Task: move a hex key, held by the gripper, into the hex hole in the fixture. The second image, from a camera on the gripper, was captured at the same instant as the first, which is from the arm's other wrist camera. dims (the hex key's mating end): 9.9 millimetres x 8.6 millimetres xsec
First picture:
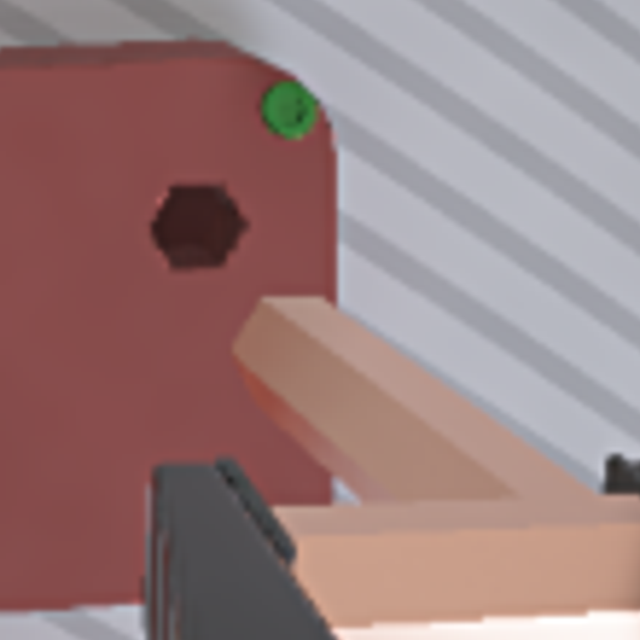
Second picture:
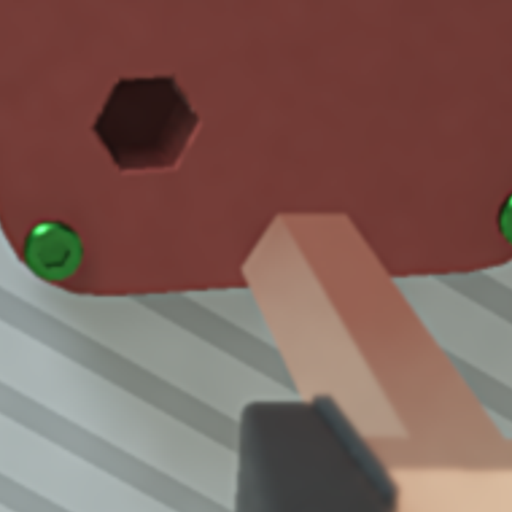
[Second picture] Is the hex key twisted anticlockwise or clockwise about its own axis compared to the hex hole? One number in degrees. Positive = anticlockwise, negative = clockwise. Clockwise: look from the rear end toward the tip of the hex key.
-4

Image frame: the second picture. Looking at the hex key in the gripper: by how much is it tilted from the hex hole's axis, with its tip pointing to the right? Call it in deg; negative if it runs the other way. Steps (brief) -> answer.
Tip at (306, 267)
30 mm back along its center line: (380, 394)
If it were straight, that would be at (414, 393)
The difference has a component of 33.2 px to the left
At about 16.12 px/mm, that's 33.2 / 16.12 = 2.1 mm
Its rear end leans asin(2.1 / 30) = 4° that way, so its tip points to the right
So: 4

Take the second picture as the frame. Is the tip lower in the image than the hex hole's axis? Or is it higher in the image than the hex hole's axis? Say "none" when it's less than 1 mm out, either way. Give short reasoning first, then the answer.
Tip at (306, 267), hex hole at (146, 124)
Gap along the axis ≈ 52.0 mm
Pushed straight in, it lands at (189, 129)
Its miss has a component of 4.8 px toward the bottom of the picture
Scale that way ≈ 10.06 px/mm
Offset = 4.8 / 10.06 = 0.5 mm
So: none

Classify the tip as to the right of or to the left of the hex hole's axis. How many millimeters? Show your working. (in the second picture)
Tip at (306, 267), hex hole at (146, 124)
Gap along the axis ≈ 52.0 mm
Pushed straight in, it lands at (189, 129)
Its miss has a component of 42.7 px to the right
Scale that way ≈ 10.18 px/mm
Offset = 42.7 / 10.18 = 4.2 mm
So: 4.2 mm right

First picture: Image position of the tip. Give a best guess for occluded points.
(285, 348)

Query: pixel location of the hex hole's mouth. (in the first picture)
(198, 226)

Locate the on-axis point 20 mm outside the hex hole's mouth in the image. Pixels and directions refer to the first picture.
(243, 268)

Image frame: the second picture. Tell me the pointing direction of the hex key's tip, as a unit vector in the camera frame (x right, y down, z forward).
[0.08, -0.32, 0.94]

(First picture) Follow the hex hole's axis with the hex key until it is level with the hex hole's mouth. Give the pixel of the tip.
(158, 221)

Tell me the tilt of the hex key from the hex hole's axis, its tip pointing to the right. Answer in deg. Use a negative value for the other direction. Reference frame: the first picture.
-4

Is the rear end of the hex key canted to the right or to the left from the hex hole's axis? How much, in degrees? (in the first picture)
4 deg right

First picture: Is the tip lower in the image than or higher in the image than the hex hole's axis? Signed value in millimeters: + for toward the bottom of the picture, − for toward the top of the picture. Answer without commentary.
-0.5

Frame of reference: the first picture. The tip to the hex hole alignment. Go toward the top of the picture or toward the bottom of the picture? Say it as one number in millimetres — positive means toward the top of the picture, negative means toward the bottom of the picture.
-0.5
